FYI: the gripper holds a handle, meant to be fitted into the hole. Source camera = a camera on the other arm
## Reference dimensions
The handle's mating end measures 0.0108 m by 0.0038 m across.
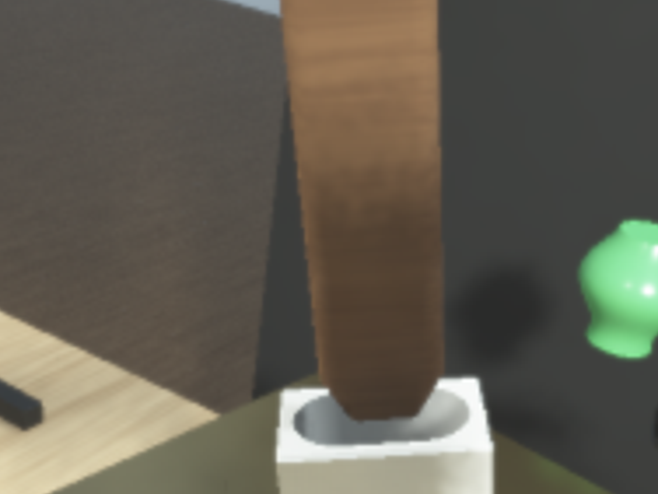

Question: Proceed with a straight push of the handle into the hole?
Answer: Yes. It's lined up and straight, so slide it straight in.

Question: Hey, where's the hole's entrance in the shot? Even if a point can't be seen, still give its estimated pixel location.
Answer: (381, 415)

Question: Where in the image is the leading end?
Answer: (384, 412)

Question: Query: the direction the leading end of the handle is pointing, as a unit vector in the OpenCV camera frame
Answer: [0.05, 0.81, 0.59]

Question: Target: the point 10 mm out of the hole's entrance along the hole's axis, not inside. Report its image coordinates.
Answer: (375, 314)

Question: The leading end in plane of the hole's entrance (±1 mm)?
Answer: Yes

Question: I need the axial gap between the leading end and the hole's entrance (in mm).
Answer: 0.2 mm

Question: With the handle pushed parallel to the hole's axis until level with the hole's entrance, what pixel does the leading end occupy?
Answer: (384, 414)

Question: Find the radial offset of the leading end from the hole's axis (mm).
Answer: 0.3 mm
